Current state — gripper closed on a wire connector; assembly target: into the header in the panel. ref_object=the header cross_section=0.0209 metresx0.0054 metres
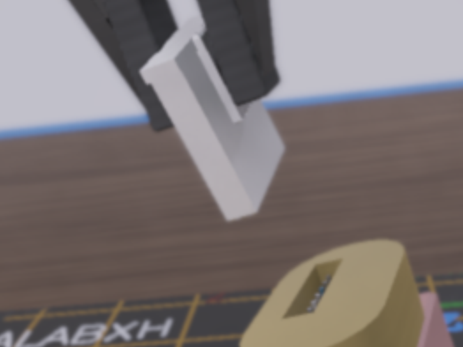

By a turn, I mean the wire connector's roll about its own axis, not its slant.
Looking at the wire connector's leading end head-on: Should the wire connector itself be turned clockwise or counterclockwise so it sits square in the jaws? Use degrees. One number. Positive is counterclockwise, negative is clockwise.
-9
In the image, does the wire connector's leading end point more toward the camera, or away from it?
away
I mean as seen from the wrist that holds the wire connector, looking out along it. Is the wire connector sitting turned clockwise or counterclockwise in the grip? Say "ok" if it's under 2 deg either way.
clockwise
